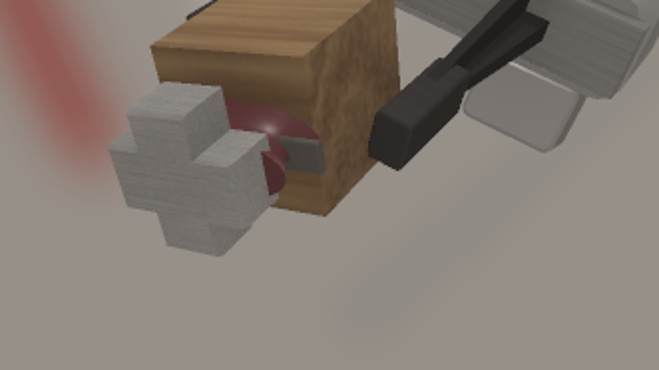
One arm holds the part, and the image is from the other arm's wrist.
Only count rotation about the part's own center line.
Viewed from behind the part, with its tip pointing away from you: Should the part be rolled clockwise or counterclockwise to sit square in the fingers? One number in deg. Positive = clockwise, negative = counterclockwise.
-20
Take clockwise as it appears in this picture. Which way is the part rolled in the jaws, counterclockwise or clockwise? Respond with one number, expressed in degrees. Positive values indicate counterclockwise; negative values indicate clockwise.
20
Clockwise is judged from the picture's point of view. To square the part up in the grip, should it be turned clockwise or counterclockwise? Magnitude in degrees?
20° clockwise
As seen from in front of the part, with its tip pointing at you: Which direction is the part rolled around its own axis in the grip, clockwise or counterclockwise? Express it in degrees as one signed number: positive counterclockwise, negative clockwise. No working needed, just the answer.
20
